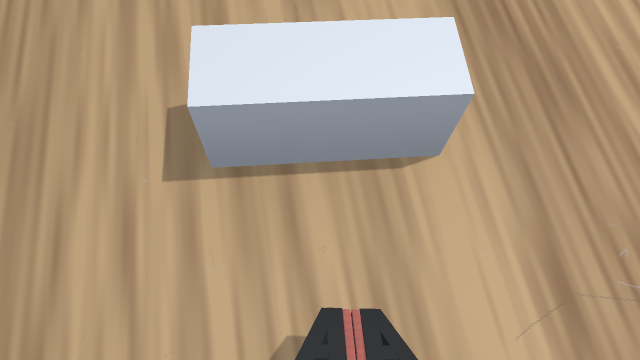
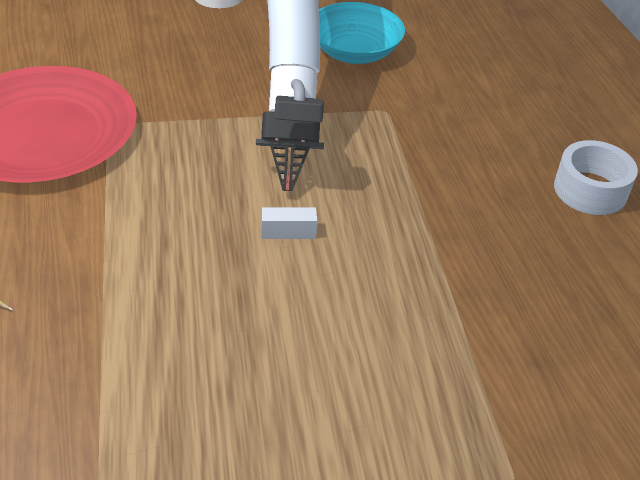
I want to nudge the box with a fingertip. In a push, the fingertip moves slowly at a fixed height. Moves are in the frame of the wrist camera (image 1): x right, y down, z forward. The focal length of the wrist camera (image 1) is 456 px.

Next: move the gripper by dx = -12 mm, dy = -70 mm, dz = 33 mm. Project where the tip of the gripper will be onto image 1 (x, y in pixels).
(299, 43)

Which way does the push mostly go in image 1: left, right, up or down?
up

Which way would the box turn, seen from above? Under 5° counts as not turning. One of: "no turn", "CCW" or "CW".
CW
